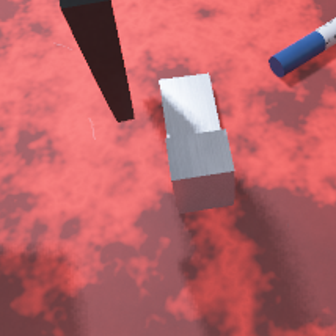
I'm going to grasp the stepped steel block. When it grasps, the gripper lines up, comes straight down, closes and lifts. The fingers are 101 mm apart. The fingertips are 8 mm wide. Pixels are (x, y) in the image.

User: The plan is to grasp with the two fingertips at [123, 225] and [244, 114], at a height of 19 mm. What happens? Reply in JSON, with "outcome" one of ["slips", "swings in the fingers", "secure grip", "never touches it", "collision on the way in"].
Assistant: {"outcome": "slips"}
